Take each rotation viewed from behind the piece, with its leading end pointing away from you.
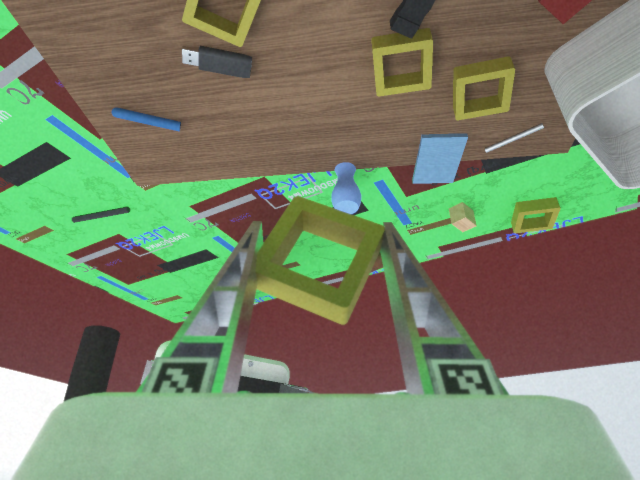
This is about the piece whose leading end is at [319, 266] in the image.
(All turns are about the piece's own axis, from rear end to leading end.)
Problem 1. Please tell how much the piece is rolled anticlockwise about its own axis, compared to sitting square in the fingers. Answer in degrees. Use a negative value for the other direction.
-24

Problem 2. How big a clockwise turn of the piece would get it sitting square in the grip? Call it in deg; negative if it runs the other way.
-24
